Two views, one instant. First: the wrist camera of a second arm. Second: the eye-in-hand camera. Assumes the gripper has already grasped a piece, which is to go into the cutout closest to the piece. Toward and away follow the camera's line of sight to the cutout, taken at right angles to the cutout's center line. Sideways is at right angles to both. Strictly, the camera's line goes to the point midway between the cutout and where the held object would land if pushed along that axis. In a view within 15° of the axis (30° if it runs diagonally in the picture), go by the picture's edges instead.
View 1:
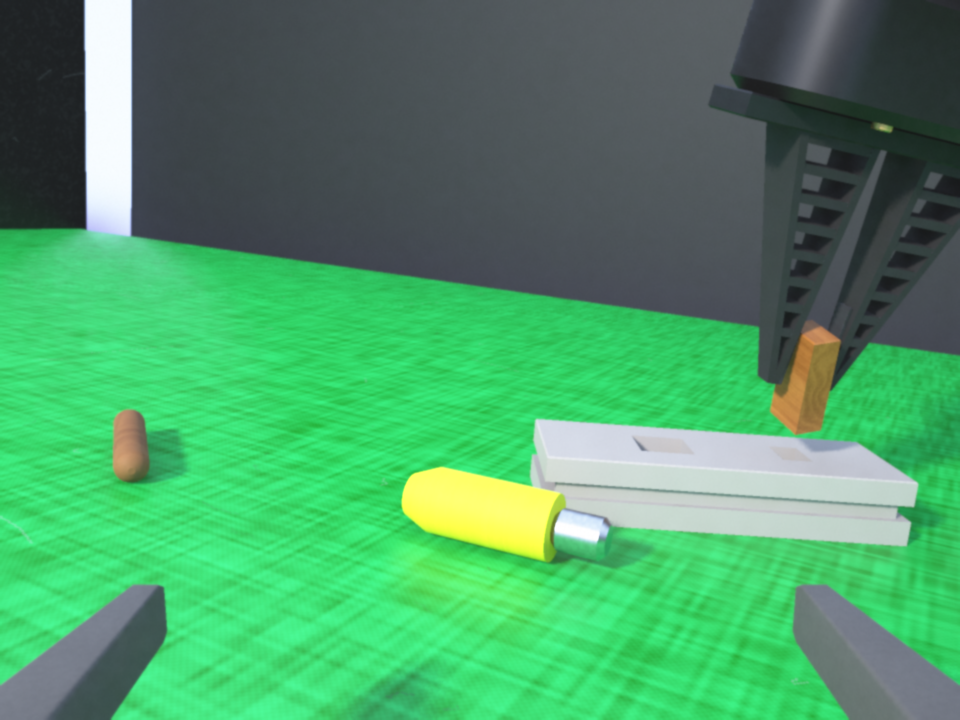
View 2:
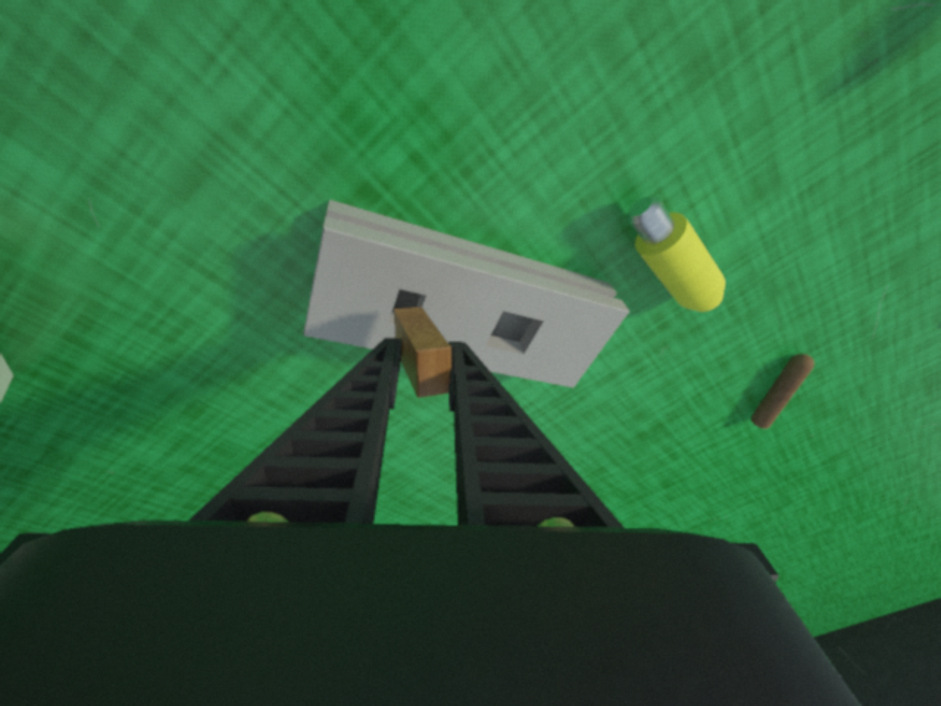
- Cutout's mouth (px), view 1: (789, 453)
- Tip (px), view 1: (794, 421)
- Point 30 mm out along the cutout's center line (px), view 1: (804, 357)
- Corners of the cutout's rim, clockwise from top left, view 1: (767, 446), (795, 448), (813, 461), (783, 459)
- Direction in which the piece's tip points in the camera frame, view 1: [0.00, 0.87, 0.49]
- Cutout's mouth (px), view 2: (407, 309)
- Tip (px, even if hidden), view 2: (408, 328)
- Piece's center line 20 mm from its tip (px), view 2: (423, 355)
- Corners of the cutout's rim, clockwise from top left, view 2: (399, 288), (426, 295), (414, 328), (388, 322)
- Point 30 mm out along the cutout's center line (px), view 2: (411, 372)
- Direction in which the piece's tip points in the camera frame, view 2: [-0.31, -0.42, 0.85]
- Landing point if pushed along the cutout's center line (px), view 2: (407, 309)
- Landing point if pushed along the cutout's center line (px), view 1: (789, 453)
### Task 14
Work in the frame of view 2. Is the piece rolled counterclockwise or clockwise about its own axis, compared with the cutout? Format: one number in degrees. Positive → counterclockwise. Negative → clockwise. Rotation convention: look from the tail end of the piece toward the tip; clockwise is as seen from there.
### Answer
16.0
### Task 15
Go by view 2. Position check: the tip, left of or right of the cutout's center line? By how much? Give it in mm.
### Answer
0.0 mm
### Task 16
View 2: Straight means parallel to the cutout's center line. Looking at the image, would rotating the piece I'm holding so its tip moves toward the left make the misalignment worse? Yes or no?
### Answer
Yes
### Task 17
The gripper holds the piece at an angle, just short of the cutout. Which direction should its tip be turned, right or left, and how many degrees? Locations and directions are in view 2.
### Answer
Right, 10.4 degrees
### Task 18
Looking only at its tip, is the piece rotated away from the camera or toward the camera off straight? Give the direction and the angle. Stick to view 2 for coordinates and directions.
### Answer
Away from the camera, 15.3°
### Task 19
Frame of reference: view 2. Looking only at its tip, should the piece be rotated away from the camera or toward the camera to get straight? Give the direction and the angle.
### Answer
Toward the camera, 15.3°
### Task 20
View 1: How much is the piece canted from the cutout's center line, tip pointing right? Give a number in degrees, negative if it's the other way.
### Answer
-2.2
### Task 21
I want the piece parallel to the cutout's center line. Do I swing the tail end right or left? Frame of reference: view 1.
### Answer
Left
